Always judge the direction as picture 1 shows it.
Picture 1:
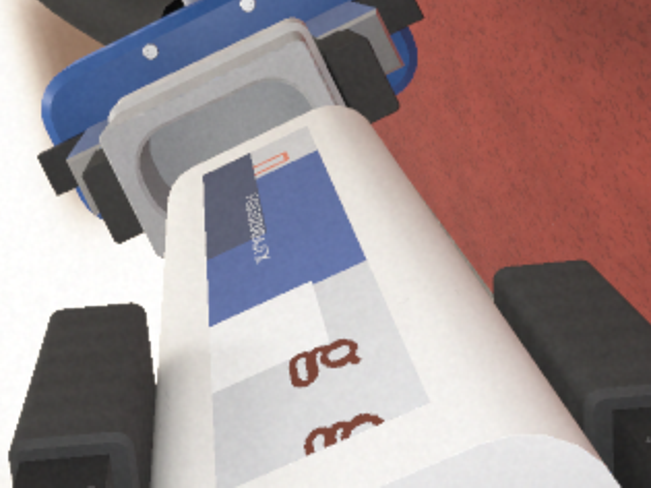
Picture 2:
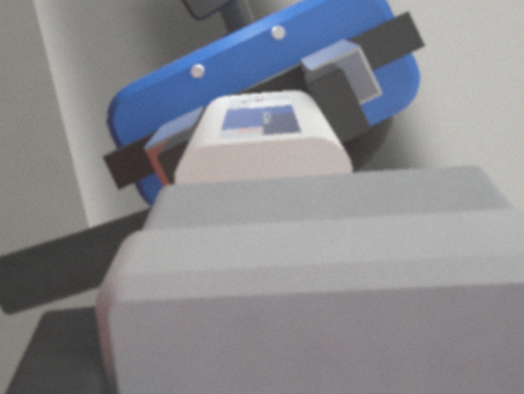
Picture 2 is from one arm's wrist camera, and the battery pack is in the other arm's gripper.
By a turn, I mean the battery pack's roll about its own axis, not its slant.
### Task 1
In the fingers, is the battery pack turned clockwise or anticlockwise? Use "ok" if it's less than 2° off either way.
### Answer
Anticlockwise
